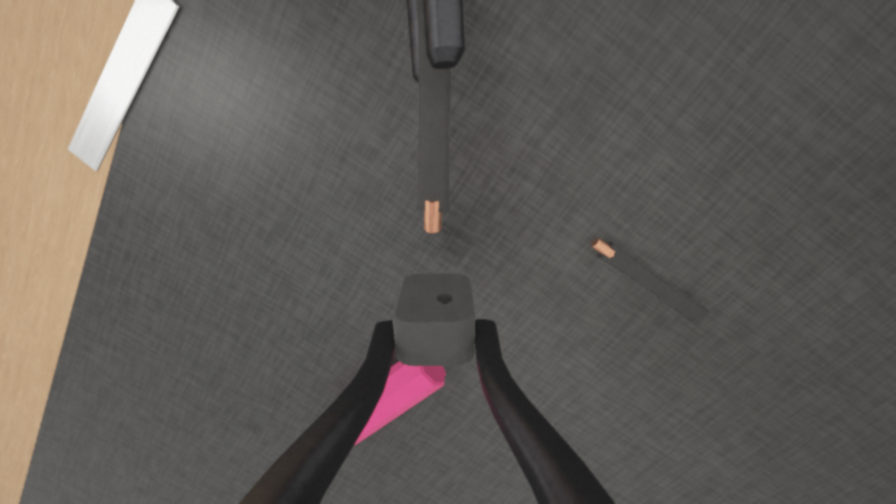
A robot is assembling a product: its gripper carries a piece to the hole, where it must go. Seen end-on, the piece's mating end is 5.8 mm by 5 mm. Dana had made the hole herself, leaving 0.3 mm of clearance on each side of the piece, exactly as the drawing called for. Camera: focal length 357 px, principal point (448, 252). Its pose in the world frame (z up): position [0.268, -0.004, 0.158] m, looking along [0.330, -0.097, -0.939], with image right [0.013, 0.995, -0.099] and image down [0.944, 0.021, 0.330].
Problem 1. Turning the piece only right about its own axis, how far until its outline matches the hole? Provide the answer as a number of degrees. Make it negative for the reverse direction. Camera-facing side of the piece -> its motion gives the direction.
8

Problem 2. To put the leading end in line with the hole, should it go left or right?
Right

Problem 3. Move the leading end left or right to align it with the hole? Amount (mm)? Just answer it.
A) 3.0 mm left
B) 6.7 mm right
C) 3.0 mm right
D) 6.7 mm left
C

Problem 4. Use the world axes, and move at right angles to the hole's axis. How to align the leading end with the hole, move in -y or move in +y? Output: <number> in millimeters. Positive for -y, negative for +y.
-2.0

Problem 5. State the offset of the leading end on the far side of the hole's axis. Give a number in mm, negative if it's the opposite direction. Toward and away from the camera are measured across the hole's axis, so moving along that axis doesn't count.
-7.3

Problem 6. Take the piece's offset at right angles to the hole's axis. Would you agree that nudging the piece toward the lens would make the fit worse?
Yes

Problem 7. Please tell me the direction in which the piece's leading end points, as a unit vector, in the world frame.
[0.99, -0.06, -0.12]

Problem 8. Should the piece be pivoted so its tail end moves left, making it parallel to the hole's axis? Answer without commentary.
Yes

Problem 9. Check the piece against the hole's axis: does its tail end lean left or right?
Right

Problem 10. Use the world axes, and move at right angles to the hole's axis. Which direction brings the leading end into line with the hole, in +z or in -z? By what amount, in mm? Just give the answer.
-z, 7.6 mm

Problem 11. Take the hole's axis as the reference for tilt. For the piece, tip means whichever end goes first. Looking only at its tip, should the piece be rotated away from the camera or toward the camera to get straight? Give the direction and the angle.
Toward the camera, 2°

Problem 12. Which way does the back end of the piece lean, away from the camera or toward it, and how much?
Toward the camera, 2 degrees.

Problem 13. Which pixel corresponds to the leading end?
(432, 229)

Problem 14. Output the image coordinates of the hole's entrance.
(445, 298)

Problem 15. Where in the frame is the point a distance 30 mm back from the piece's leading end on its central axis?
(434, 117)

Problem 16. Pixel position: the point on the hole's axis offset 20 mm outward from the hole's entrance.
(443, 242)

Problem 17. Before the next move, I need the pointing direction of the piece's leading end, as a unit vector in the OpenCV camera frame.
[-0.03, 0.89, 0.45]

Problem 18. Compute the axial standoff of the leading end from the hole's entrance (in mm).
27.4 mm

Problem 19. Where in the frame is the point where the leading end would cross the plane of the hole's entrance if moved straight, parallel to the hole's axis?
(436, 310)

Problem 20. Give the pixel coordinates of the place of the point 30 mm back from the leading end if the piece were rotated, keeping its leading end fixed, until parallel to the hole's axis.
(428, 116)
